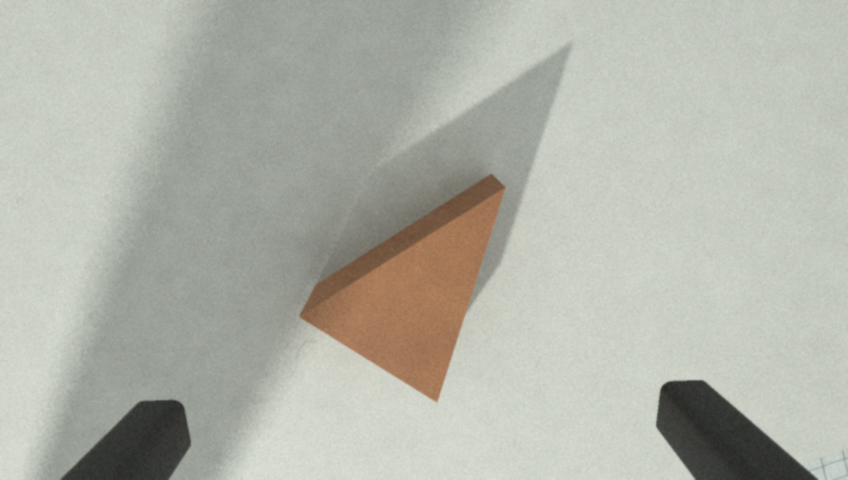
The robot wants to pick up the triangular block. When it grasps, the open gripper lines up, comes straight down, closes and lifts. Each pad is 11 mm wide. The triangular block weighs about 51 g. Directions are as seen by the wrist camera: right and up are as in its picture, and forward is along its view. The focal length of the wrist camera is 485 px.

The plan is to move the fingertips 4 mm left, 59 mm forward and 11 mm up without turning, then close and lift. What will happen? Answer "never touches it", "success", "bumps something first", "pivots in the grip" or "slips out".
never touches it

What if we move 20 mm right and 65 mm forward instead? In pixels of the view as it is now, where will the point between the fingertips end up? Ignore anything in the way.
[485, 343]

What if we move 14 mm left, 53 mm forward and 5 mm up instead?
[376, 333]

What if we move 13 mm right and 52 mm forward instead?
[467, 352]

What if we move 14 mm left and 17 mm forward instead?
[360, 388]

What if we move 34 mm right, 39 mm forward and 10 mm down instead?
[551, 402]

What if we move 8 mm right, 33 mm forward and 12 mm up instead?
[455, 322]
